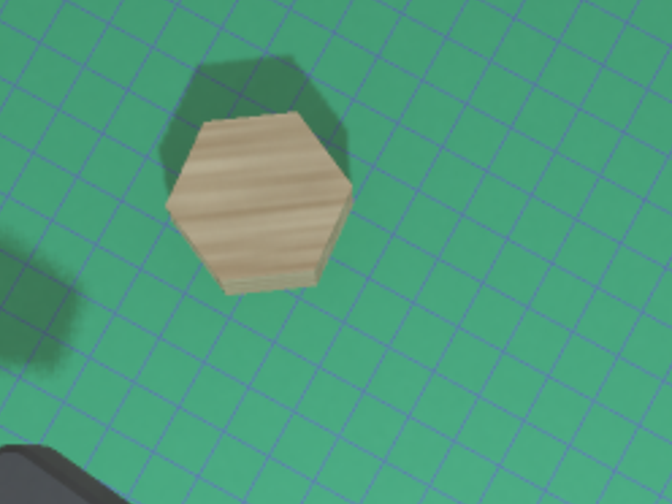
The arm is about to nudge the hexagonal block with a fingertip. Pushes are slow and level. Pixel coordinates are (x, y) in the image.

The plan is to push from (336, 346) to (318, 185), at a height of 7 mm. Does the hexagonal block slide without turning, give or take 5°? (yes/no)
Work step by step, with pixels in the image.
In the image, it goes mostly up.
The center of mass is at (261, 205).
The push's line passes right of the center of mass.
Pushing up, right of the center of mass, turns it counterclockwise.
Answer: no
